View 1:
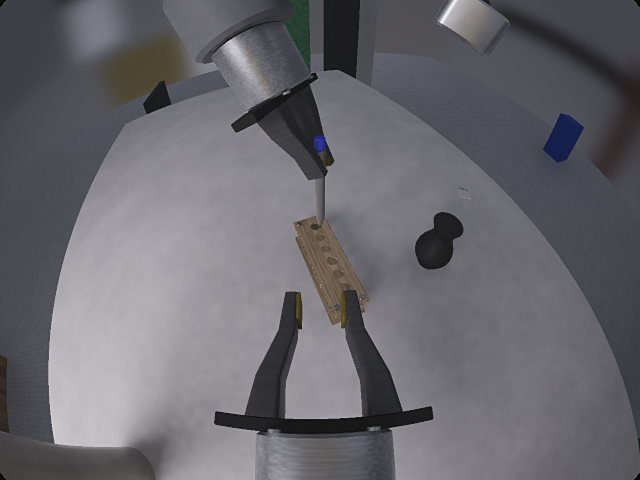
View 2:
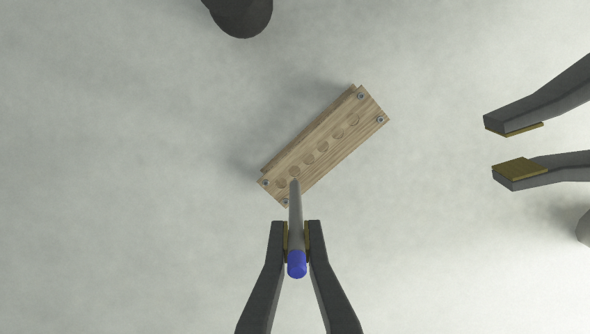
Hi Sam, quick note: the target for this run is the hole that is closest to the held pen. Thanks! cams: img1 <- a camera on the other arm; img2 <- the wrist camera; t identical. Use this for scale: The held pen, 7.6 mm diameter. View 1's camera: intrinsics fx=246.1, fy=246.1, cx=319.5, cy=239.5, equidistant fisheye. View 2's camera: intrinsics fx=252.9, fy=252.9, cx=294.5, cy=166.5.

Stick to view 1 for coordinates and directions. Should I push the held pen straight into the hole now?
Yes. It's lined up and straight, so guide it straight in.

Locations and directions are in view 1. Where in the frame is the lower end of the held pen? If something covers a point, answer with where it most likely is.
(320, 227)

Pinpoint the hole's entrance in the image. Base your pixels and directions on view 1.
(320, 237)

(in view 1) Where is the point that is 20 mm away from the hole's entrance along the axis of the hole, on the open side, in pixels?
(320, 223)

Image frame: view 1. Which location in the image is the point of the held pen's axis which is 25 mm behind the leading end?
(320, 208)

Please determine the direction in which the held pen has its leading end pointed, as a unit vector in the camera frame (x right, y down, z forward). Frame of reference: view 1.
[0.01, 0.60, 0.80]

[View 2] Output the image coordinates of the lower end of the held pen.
(294, 178)

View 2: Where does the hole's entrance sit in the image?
(294, 171)

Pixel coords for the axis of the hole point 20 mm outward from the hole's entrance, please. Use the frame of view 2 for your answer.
(294, 181)

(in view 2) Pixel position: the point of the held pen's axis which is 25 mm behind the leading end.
(295, 192)

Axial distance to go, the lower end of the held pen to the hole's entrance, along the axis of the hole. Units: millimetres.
15.3 mm

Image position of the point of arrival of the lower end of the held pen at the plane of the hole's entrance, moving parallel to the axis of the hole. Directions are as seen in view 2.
(294, 170)

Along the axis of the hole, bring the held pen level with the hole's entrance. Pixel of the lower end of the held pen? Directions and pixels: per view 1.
(320, 237)

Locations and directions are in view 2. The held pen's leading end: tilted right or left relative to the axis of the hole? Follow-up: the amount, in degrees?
0.1° right
